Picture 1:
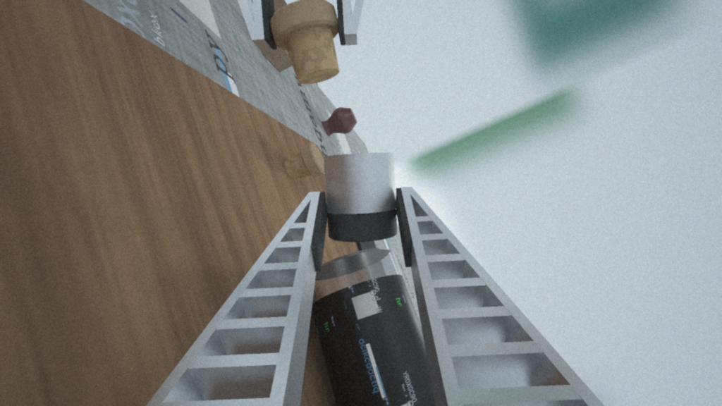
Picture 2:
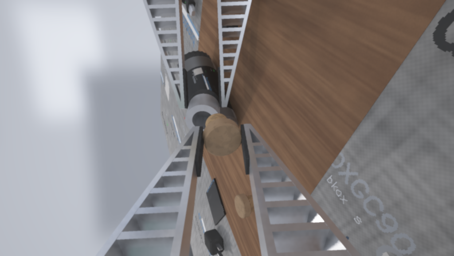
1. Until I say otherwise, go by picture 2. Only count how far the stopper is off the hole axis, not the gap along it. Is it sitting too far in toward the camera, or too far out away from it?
Too far in toward the camera
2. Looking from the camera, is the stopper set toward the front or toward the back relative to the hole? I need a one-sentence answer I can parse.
It is set toward the front.
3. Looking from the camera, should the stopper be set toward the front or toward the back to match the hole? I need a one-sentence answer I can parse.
It should be set toward the back.
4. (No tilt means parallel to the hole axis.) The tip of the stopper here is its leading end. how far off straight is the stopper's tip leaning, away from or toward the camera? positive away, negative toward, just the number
+2°
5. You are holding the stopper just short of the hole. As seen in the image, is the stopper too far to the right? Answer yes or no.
Yes
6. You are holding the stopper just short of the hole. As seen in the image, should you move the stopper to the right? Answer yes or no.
No
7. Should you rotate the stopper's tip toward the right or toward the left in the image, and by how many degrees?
Toward the right, 12°
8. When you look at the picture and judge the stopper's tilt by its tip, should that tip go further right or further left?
The tip should go further right.
